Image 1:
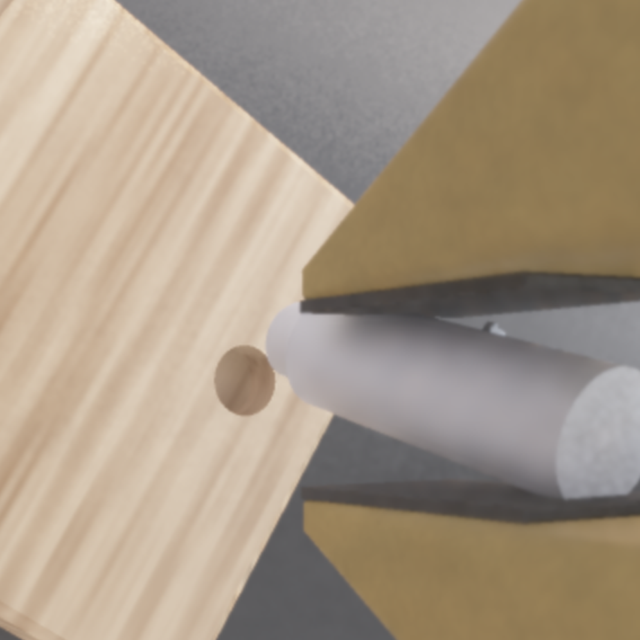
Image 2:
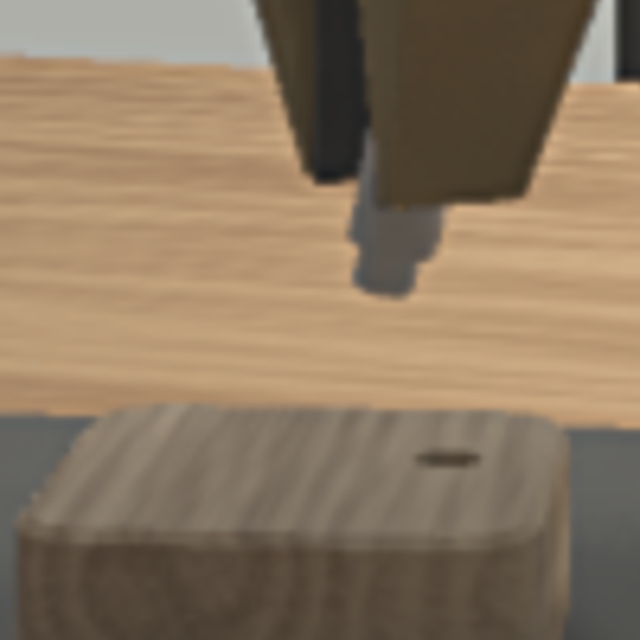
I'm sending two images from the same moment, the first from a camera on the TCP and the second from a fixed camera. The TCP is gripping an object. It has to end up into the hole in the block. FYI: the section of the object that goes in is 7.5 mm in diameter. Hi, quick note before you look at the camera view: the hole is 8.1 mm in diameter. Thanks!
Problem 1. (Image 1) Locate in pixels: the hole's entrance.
(245, 380)

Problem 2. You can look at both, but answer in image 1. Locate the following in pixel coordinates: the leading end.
(294, 339)

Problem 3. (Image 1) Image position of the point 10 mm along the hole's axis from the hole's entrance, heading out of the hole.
(293, 378)

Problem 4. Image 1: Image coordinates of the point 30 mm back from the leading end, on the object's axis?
(535, 417)

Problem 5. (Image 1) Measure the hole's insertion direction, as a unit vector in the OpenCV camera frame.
[-0.45, -0.01, 0.89]

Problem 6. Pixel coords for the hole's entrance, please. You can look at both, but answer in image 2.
(447, 458)

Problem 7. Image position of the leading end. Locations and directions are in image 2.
(382, 286)

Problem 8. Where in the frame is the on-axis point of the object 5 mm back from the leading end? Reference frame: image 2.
(391, 247)

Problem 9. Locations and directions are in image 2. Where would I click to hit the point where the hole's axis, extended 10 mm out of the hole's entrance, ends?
(447, 375)

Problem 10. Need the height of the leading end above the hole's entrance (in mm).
20.6 mm

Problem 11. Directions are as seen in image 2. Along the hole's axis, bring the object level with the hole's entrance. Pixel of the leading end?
(382, 458)

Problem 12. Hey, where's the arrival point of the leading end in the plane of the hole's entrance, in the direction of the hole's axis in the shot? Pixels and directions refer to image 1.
(193, 348)

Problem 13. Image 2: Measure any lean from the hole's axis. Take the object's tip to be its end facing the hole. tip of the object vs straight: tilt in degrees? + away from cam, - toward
+10°

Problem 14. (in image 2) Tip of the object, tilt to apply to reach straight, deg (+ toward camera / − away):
10°

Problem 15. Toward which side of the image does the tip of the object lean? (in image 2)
Left

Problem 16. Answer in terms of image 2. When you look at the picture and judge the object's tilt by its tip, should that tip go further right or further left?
The tip should go further right.

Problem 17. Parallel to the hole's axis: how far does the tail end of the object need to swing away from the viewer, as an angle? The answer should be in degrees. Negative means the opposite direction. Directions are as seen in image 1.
-6

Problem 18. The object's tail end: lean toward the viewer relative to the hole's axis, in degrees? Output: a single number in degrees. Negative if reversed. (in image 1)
-6

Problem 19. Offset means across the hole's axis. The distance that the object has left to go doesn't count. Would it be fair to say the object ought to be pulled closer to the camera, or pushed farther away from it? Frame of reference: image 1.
pushed
